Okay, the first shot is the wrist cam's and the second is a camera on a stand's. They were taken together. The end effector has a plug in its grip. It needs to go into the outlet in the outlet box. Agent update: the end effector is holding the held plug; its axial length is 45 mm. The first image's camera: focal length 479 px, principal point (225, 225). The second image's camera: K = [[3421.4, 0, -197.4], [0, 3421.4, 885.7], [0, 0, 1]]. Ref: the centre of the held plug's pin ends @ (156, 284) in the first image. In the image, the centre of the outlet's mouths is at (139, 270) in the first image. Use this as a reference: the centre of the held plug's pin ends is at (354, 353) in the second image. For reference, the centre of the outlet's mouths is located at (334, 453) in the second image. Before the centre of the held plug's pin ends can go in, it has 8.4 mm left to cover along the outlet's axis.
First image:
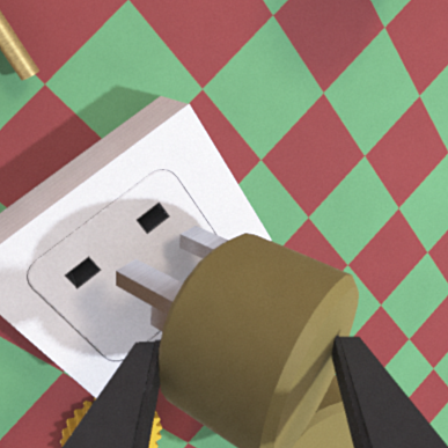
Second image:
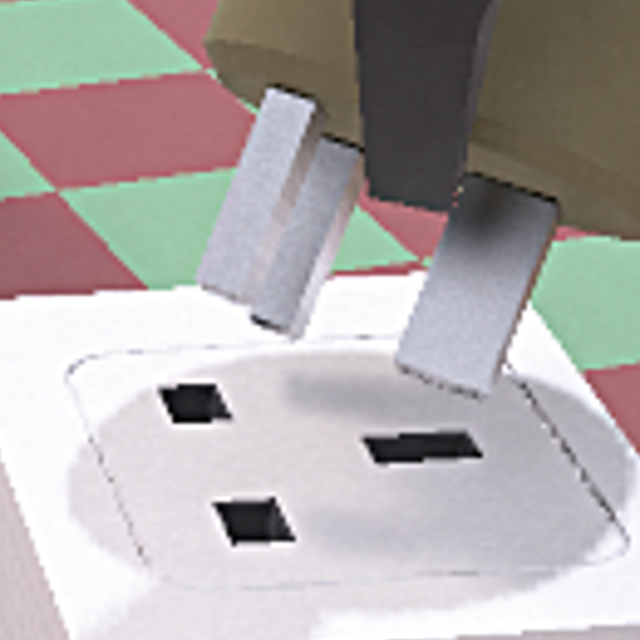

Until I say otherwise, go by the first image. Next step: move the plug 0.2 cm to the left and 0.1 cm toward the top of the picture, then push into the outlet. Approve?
Not yet. Swing the plug's rear end 30° to the left and 10° toward the top of the picture, pivoting on its tip. Twist it 31° anticlockwise, as seen from its rear end. Then make that move, and slide it straight in.
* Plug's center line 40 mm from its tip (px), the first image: (298, 360)
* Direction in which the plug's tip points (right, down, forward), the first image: [-0.82, -0.35, 0.45]
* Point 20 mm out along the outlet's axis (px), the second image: (352, 229)
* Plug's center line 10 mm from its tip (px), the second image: (399, 238)
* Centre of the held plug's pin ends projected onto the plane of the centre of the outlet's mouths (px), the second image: (346, 445)
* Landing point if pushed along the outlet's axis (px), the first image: (146, 270)

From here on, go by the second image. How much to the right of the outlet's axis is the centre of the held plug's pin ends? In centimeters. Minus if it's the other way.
0.1

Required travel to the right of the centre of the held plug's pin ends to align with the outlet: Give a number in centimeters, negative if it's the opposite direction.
-0.1

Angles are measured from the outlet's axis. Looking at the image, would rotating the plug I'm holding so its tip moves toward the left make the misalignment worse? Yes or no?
Yes

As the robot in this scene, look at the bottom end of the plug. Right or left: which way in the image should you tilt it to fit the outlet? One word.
right
